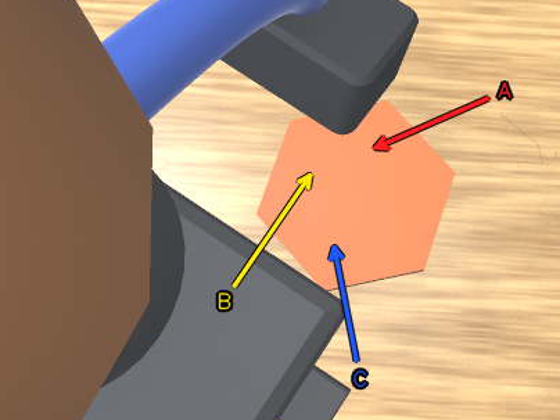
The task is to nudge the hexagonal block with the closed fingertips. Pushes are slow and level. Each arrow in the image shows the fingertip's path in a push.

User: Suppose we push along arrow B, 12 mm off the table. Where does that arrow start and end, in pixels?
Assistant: From [234, 285] to [309, 175]

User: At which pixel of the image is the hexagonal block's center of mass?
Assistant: [357, 196]

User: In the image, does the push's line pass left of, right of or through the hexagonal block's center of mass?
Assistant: Left of it

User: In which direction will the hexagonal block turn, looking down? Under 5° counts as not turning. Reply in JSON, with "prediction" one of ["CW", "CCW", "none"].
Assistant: {"prediction": "CW"}
